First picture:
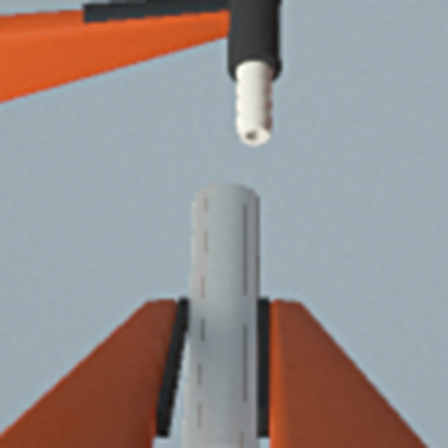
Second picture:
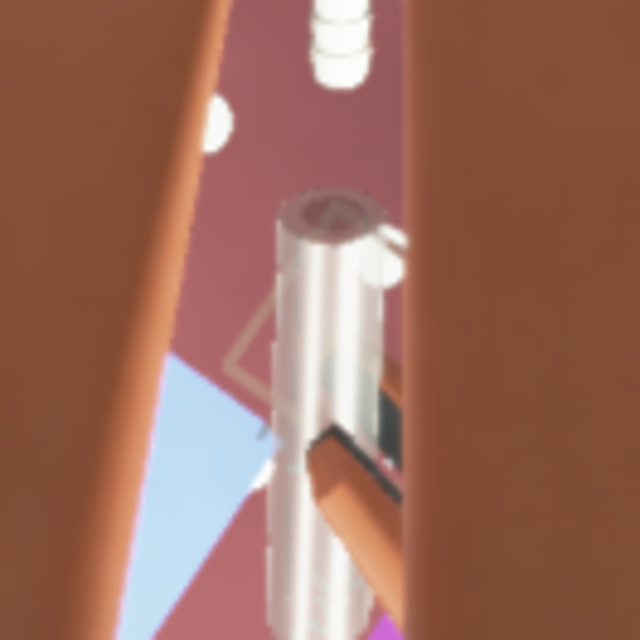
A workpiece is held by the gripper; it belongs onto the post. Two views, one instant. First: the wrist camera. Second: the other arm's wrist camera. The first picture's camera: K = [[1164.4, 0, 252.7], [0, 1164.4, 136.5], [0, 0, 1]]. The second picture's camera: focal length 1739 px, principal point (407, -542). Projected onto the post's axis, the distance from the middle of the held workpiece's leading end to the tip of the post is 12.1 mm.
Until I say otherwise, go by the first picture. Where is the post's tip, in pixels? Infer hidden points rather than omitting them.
(254, 135)

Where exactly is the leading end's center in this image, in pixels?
(226, 198)

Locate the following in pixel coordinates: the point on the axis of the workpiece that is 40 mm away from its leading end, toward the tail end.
(220, 441)

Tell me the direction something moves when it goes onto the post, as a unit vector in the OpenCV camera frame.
[0.00, -0.81, 0.58]

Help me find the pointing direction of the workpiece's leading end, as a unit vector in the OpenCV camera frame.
[0.01, -0.83, 0.56]

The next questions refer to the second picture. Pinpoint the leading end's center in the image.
(333, 213)

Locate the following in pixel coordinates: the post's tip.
(340, 75)

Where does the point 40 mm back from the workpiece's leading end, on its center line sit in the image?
(318, 589)

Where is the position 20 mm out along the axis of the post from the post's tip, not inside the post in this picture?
(339, 262)

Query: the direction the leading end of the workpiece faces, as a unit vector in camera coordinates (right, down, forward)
[0.04, -0.99, -0.10]

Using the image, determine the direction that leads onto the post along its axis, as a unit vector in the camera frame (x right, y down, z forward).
[0.01, -0.99, -0.11]

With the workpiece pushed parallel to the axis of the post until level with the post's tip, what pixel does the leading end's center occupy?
(333, 96)

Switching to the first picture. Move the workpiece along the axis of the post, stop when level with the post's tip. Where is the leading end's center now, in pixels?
(227, 137)

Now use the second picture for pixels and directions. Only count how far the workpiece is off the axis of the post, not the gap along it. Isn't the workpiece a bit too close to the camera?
Yes

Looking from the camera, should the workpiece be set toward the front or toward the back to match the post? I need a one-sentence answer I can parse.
It should be set toward the back.

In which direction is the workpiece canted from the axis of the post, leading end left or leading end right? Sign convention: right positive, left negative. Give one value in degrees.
2

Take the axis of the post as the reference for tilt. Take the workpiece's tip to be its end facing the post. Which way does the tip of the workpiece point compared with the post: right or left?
Right

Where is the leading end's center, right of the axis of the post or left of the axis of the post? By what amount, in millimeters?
left, 0.7 mm

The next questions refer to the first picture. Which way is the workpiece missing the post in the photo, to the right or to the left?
It's missing it to the left.

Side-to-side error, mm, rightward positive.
-4.5 mm
